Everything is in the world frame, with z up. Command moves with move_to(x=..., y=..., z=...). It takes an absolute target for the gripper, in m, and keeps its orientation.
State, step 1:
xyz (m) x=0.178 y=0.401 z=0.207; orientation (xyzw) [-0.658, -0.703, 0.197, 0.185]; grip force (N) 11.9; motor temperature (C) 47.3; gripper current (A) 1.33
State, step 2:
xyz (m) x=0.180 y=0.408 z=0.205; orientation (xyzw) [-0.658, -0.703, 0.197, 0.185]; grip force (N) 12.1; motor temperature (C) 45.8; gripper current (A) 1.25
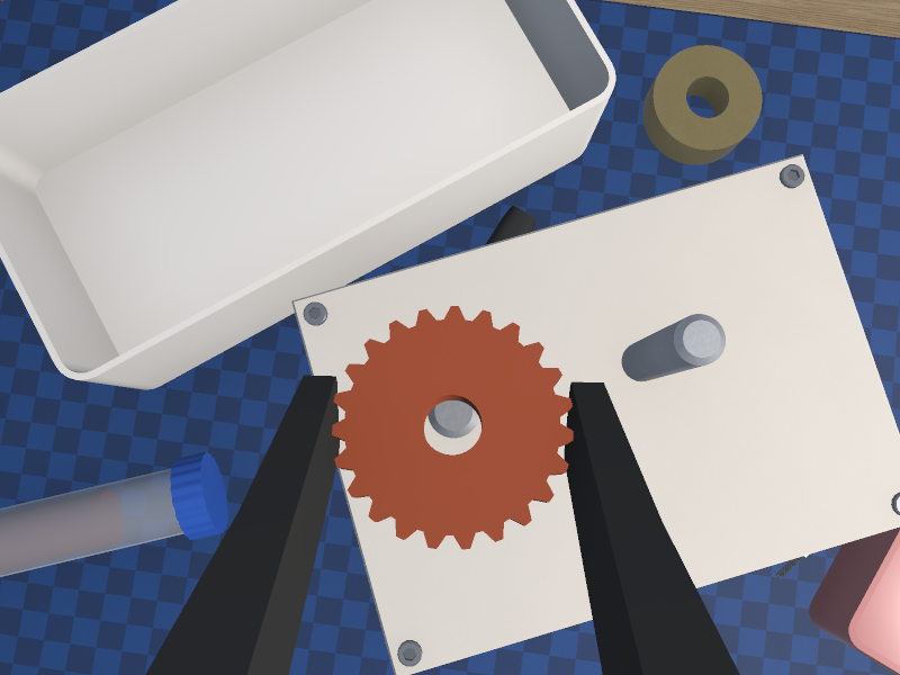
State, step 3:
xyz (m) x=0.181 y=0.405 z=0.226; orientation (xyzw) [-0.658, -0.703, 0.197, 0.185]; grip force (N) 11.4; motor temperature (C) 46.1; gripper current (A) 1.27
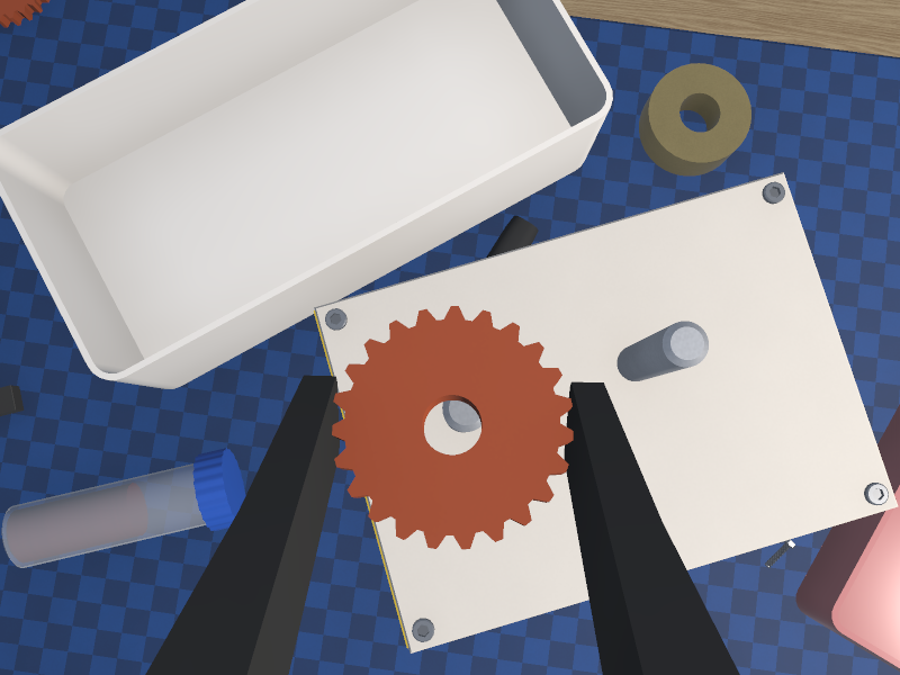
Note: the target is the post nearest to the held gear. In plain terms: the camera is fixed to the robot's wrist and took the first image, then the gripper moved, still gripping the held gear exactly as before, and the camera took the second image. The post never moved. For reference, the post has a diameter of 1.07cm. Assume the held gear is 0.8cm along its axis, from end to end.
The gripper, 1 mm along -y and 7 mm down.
move_to(x=0.181, y=0.404, z=0.219)
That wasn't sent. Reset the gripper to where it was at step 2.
move_to(x=0.180, y=0.408, z=0.205)
